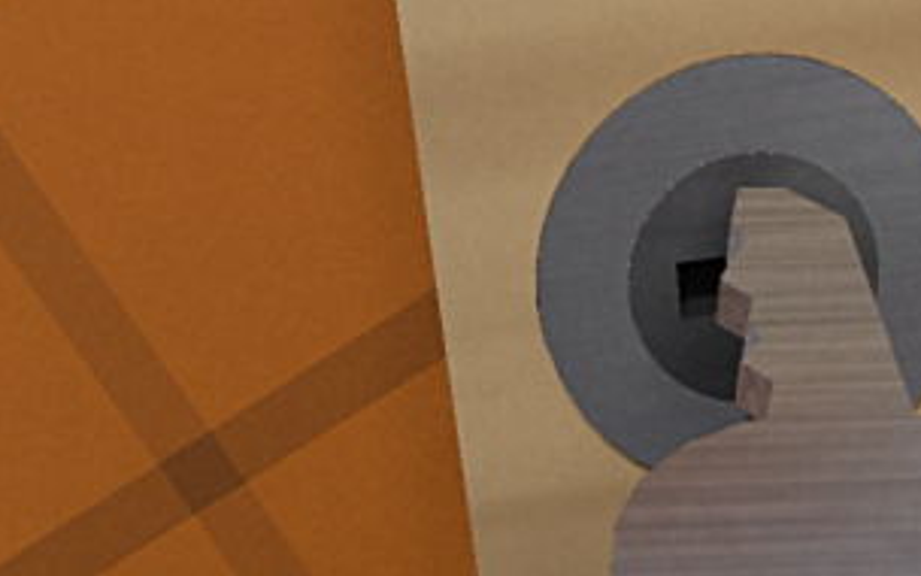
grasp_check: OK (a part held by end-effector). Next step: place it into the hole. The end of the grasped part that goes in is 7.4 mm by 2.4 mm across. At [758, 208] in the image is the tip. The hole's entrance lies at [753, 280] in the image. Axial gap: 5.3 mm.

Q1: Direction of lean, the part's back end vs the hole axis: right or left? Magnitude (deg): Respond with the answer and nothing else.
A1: Right, 3°
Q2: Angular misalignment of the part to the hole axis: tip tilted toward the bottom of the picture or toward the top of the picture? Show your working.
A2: Tip at [758, 208]
20 mm back along its center line: [833, 454]
If it were straight, that would be at [827, 300]
The difference has a component of 162.5 px toward the bottom of the picture
At about 22.82 px/mm, that's 162.5 / 22.82 = 7.1 mm
Its back end leans asin(7.1 / 20) = 21° that way, so its tip points toward the top of the picture
=> Up
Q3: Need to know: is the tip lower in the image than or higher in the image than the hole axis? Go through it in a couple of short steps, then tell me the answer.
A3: Tip at [758, 208], hole at [753, 280]
Gap along the axis ≈ 5.3 mm
Pushed straight in, it lands at [743, 189]
Its miss has a component of 90.9 px toward the top of the picture
Scale that way ≈ 19.12 px/mm
Offset = 90.9 / 19.12 = 4.8 mm
=> Higher
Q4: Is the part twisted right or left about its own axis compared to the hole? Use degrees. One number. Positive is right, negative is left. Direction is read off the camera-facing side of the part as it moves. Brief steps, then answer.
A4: Across its tip, its midline runs from [736, 209] to [779, 208]
Matched to the hole, that would run from [736, 212] to [780, 205]
So it's rolled about 8° right
=> 8
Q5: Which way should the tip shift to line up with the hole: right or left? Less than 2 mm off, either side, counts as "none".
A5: none
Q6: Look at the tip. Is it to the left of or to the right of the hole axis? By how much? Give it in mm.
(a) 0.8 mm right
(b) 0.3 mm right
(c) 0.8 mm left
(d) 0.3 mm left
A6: c
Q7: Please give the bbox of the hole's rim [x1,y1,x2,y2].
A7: [675, 240, 830, 319]
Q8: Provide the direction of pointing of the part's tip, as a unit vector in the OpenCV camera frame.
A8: [-0.07, -0.70, 0.71]
